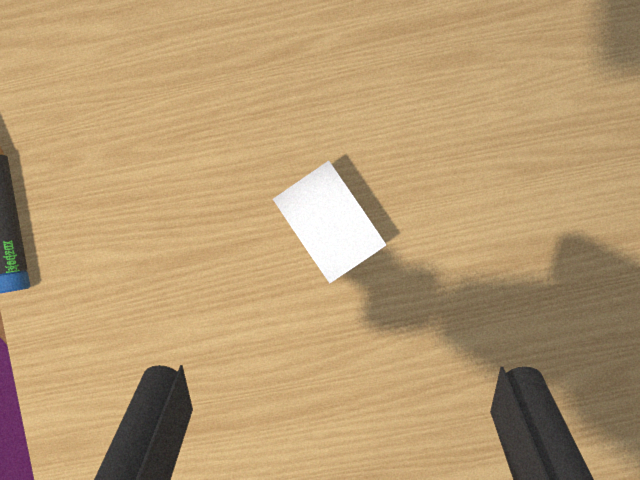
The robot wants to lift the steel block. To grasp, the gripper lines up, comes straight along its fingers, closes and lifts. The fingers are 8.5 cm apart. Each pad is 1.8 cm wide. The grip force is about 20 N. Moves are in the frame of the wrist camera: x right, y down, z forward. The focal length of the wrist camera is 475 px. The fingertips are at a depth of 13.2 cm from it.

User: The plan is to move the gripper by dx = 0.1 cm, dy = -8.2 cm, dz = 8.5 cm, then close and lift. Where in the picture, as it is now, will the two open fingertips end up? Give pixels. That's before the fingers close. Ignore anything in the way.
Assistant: (242, 151) and (428, 149)

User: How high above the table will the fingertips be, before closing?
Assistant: 2.8 cm

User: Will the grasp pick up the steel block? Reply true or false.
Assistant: false
